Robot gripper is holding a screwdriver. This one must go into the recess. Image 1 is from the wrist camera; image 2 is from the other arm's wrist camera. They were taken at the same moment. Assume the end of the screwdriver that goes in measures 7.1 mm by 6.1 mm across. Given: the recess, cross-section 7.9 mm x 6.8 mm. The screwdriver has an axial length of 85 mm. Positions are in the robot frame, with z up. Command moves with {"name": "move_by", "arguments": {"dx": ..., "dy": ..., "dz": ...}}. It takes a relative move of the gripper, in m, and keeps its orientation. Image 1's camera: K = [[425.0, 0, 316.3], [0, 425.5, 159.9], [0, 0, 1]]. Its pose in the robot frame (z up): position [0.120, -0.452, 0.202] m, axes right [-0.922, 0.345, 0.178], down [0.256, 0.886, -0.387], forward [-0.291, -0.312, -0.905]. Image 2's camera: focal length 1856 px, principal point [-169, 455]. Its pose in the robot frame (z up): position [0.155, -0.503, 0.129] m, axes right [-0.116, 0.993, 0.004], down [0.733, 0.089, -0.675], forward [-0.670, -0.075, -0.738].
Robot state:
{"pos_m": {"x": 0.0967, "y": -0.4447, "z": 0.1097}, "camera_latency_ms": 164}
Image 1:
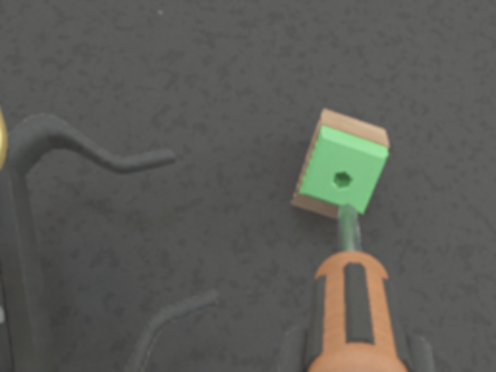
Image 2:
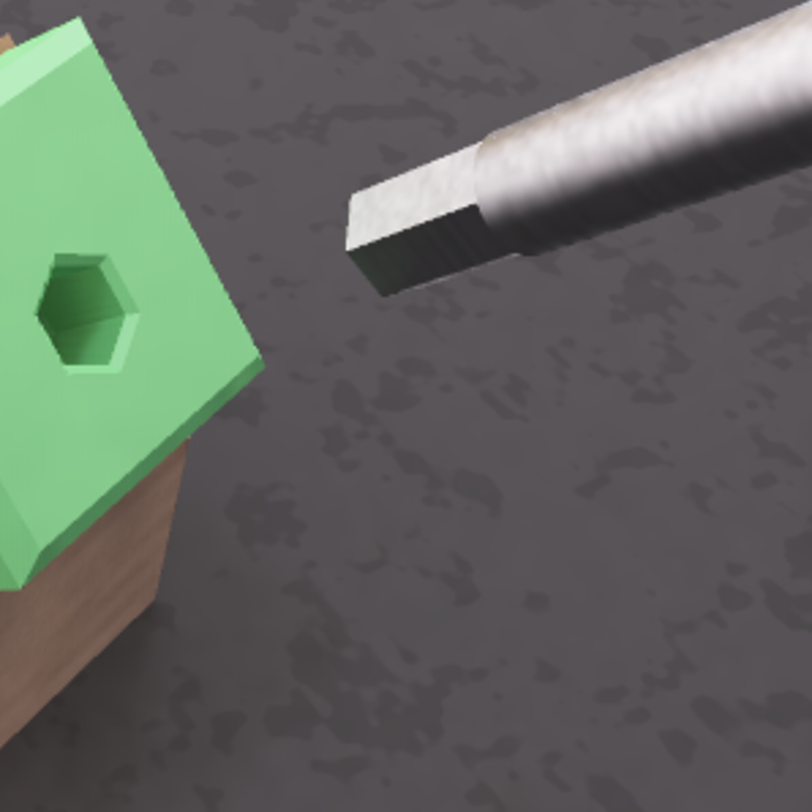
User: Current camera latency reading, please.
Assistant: 164 ms
